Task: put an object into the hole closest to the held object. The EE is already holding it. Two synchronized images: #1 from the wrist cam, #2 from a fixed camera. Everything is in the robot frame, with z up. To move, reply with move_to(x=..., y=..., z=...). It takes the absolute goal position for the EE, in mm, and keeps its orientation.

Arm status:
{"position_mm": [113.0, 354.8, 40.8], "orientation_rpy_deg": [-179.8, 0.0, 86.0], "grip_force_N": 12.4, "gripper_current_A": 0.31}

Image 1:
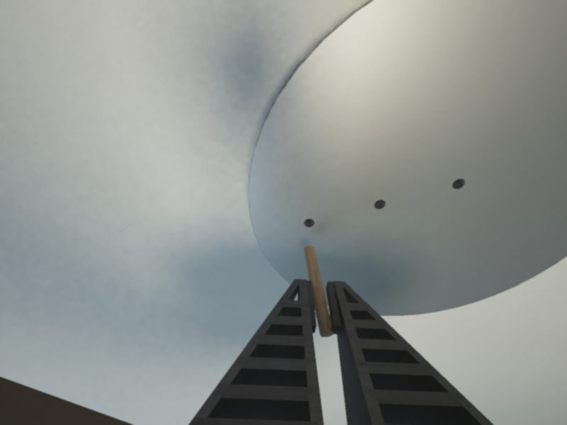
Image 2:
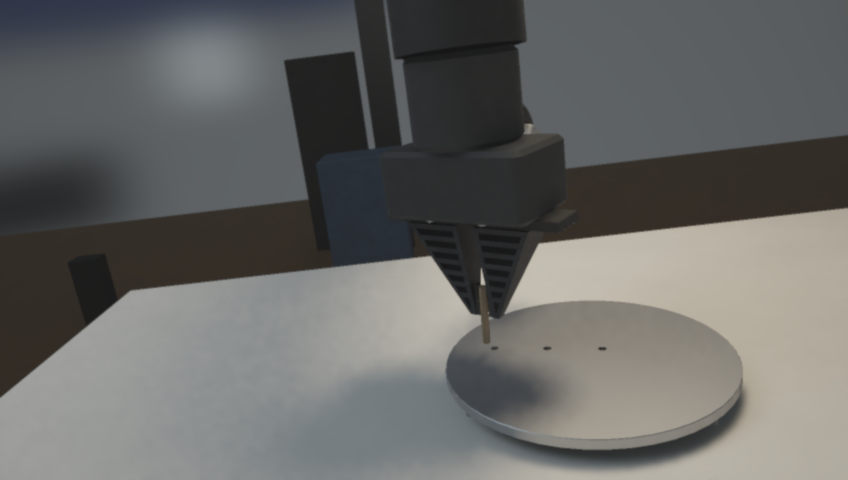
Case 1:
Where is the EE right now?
[113.0, 354.8, 40.8]
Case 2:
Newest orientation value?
[-179.8, 0.0, 86.0]
